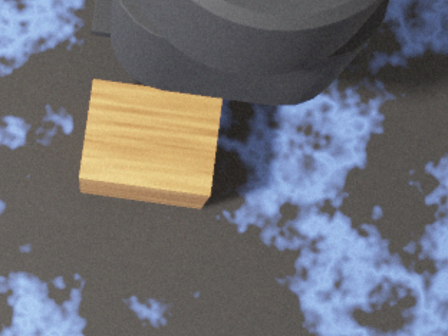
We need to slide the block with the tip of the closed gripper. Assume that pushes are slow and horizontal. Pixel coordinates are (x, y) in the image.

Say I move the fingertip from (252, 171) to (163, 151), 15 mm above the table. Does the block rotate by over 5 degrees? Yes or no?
No
